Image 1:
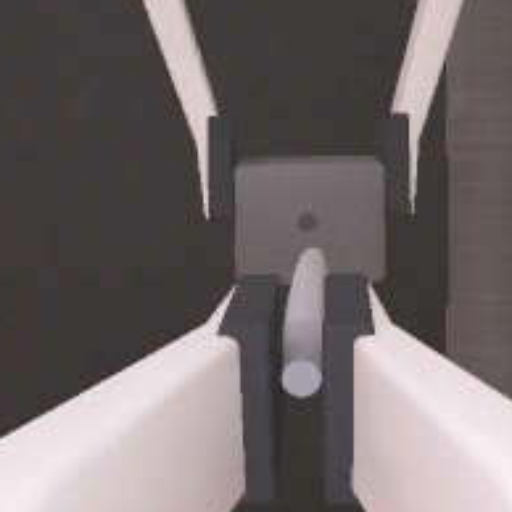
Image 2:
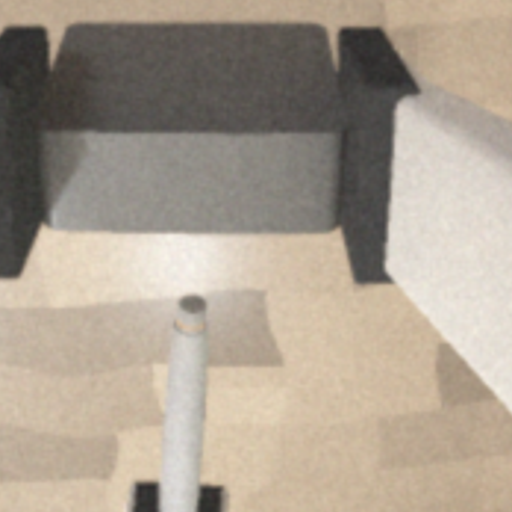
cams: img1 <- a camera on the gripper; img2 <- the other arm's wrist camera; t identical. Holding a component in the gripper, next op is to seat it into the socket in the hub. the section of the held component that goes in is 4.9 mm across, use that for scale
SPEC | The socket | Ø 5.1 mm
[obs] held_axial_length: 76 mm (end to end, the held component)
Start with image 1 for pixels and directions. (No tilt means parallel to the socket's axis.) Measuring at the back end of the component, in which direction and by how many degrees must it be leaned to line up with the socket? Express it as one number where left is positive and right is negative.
-4°

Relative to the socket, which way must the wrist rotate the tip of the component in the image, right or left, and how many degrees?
Left, 4 degrees

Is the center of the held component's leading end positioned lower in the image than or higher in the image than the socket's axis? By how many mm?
Lower, 3 mm

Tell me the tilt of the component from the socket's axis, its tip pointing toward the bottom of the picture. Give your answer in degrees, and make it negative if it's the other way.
0
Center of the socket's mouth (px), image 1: (307, 221)
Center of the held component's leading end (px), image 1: (312, 257)
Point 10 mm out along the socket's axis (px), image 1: (309, 229)
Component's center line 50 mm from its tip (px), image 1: (306, 324)
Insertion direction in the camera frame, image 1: [-0.04, -0.21, 0.98]
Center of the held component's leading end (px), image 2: (192, 303)
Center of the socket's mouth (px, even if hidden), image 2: (189, 172)
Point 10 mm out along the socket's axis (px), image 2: (190, 227)
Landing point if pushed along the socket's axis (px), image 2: (190, 161)
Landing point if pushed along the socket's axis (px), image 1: (308, 232)
